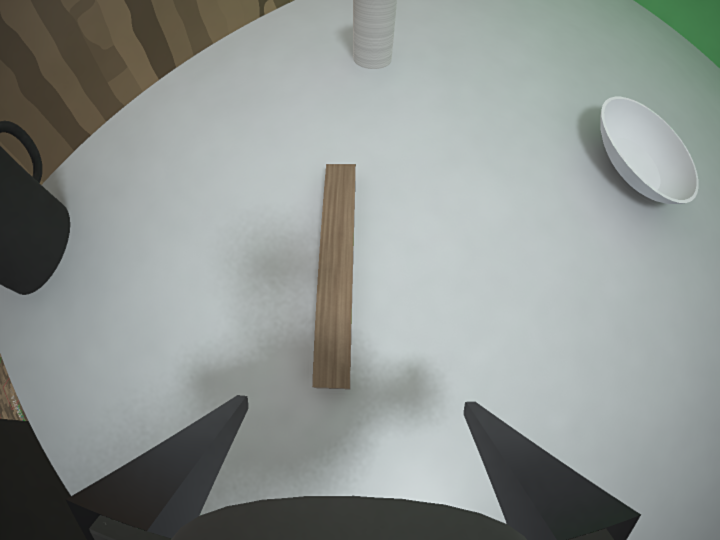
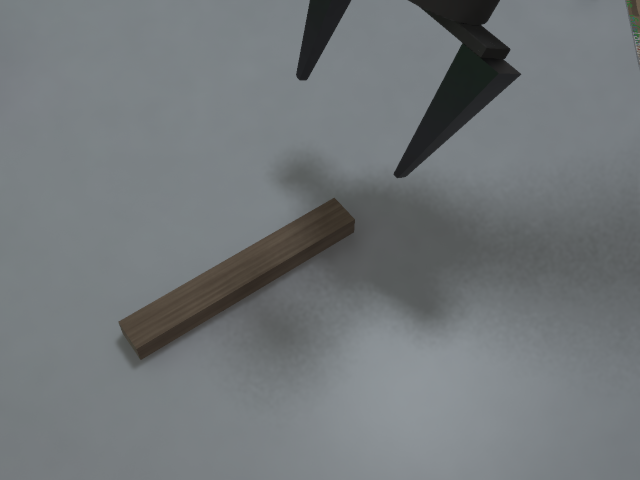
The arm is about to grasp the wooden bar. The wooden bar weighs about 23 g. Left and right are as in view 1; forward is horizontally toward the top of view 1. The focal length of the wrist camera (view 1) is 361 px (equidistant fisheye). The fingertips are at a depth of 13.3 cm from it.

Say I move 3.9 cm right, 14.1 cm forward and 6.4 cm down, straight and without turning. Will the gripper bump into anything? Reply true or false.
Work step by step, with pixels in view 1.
Path of the gripper's tip: [356, 408] to [413, 191]
Height above the table: 6.6 cm to 0.2 cm
After 13.0 cm, a finger hits the wooden bar at [333, 216].
Answer: true
